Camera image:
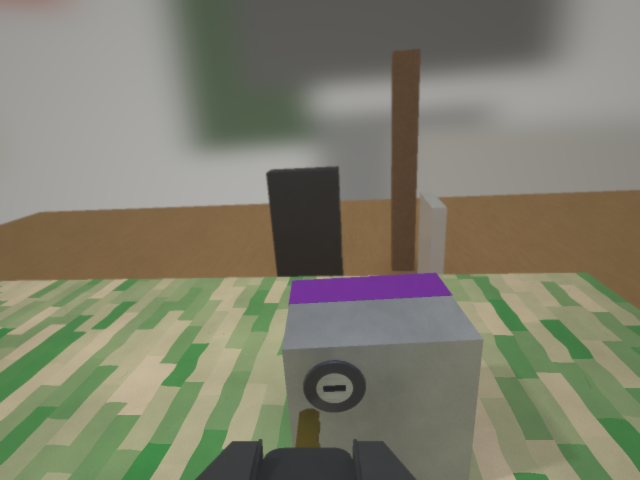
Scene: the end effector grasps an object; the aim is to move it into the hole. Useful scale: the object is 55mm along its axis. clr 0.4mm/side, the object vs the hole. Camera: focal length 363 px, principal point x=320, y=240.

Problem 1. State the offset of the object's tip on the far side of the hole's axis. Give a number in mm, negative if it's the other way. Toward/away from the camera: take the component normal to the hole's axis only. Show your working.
Leading end at x=310, y=411, hole at x=334, y=388
Gap along the axis ≈ 3.0 mm
Pushed straight in, it lands at x=310, y=405
Its miss has a component of 17.0 px further from the camera
Scale that way ≈ 2.05 px/mm
Offset = 17.0 / 2.05 = 8.3 mm
Answer: 8.3
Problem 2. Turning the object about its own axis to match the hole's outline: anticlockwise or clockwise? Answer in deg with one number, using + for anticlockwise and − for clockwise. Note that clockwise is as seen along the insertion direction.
3
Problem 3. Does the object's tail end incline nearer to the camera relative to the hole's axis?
yes
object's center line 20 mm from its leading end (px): x=309, y=437
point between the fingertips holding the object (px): x=307, y=454
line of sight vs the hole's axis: 42 degrees
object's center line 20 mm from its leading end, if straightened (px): x=308, y=457
